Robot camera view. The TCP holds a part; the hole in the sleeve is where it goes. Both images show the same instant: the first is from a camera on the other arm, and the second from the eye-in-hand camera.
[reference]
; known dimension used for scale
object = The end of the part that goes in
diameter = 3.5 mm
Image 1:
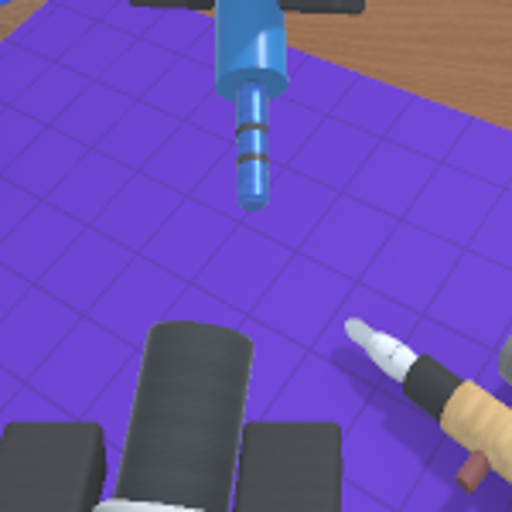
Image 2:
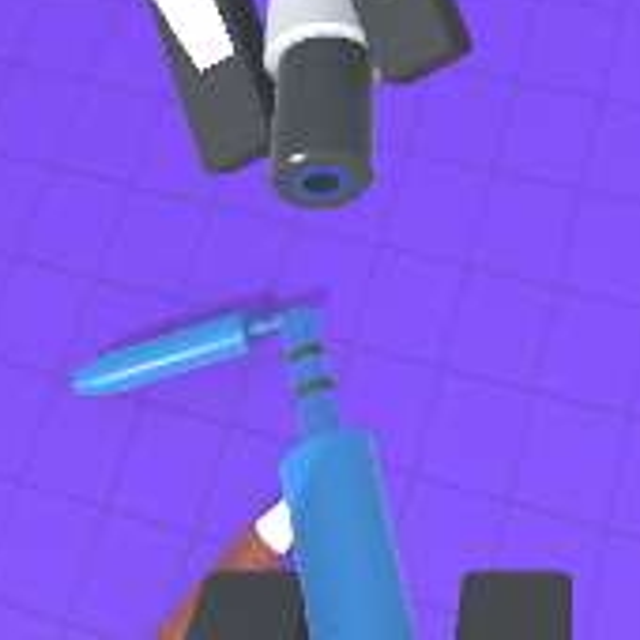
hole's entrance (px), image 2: (322, 183)
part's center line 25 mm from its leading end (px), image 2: (352, 583)

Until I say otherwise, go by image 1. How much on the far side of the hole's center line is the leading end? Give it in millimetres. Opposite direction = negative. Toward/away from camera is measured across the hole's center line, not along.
0
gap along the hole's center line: 13 mm

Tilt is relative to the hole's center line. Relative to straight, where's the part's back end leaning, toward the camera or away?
It's leaning away from the camera.
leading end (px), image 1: (253, 206)
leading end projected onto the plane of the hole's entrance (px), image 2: (303, 195)
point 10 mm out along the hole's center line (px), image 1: (221, 229)
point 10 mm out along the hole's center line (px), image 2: (318, 273)
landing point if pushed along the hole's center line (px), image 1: (230, 339)
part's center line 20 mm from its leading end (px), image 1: (250, 39)
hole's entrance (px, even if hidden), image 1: (202, 334)

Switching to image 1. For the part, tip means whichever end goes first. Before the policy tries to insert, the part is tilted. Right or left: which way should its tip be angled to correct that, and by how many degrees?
Left, 10 degrees

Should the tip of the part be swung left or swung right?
It should be swung left.
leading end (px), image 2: (298, 313)

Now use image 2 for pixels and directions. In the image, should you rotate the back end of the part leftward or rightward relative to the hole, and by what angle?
Leftward, 13°

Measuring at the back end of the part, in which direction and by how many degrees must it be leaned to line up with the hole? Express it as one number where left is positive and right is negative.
+13°
